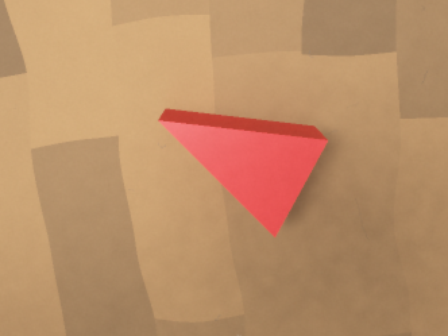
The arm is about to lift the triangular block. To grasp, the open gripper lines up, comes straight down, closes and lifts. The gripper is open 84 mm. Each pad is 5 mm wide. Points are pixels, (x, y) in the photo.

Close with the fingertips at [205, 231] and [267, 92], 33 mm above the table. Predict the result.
It's held firmly, and lifts cleanly.
